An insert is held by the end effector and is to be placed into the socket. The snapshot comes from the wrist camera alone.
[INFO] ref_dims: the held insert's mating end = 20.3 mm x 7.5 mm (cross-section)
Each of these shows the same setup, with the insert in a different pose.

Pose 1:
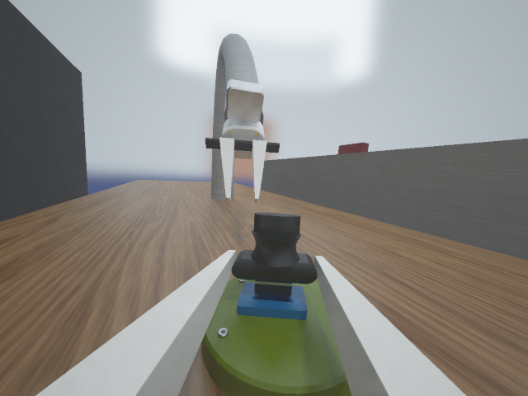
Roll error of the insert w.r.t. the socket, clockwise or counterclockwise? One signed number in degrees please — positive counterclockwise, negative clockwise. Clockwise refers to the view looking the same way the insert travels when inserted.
0
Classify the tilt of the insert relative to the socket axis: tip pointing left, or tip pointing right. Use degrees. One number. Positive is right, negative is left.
0
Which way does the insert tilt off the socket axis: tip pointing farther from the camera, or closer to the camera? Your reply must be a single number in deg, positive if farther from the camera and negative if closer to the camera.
0
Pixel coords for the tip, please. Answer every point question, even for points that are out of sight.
(272, 291)
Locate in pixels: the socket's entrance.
(272, 295)

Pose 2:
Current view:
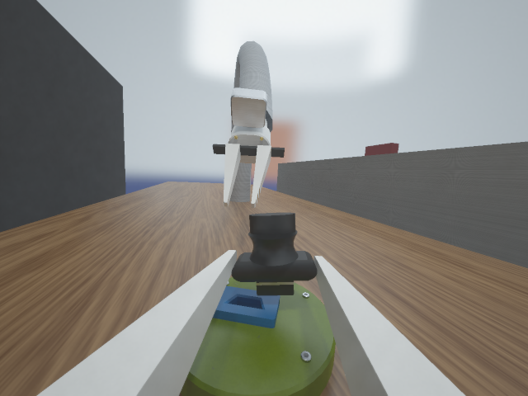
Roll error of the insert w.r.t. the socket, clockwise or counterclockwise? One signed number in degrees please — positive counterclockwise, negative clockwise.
7
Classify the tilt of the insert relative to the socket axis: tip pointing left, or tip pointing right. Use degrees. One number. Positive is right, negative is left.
6
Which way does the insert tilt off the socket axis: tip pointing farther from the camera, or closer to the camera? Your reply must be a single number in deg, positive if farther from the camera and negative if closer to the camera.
-2
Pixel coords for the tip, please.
(275, 291)
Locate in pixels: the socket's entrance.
(246, 300)

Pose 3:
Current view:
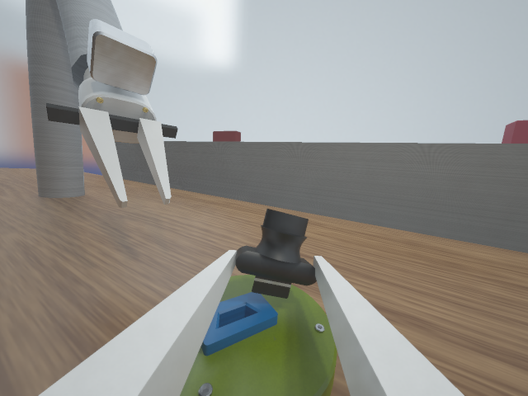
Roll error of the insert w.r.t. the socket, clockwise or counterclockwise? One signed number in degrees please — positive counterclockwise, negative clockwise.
-25
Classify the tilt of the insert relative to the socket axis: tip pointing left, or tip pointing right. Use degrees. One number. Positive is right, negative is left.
-11
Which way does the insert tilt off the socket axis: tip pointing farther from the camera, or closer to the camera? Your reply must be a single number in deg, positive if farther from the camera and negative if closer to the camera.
-12
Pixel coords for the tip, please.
(268, 292)
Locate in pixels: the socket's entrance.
(236, 312)
